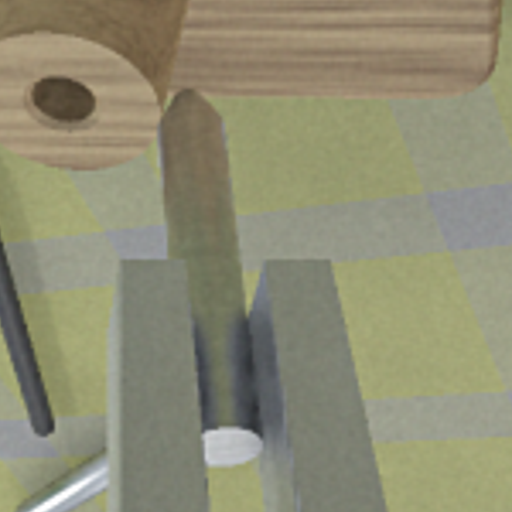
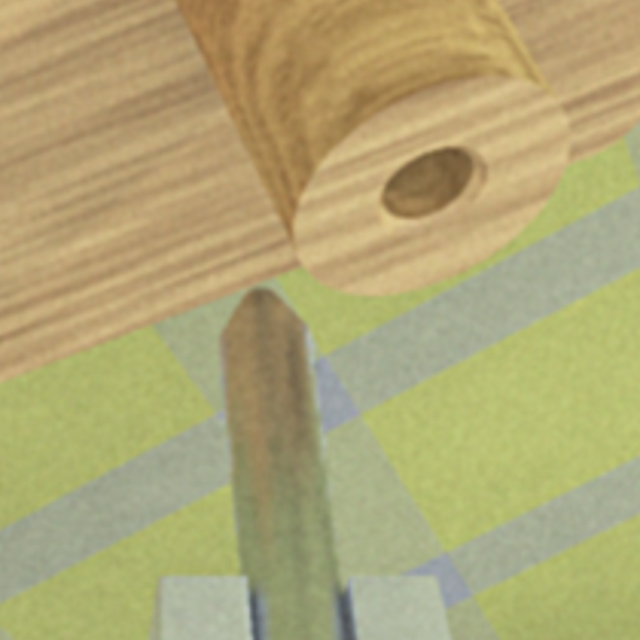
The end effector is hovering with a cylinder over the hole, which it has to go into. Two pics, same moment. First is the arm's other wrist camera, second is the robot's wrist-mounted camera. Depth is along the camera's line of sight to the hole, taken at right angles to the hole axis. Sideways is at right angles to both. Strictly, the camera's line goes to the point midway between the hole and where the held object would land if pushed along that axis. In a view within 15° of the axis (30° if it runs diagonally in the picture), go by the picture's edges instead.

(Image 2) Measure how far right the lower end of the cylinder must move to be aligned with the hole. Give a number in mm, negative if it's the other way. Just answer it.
13.2
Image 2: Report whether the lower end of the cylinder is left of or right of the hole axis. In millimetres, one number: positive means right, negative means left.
-13.2
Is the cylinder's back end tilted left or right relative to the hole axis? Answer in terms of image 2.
Left
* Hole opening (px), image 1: (61, 104)
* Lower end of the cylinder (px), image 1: (187, 97)
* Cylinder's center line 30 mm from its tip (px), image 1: (215, 370)
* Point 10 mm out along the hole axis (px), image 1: (39, 183)
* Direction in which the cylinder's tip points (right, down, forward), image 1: [0.00, -0.84, 0.54]
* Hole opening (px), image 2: (431, 191)
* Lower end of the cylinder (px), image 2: (259, 300)
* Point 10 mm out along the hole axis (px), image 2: (488, 298)
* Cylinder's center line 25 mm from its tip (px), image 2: (292, 599)
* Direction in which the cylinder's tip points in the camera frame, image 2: [0.00, -0.84, 0.54]
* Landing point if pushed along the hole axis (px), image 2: (252, 285)
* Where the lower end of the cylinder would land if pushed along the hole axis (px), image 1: (189, 86)
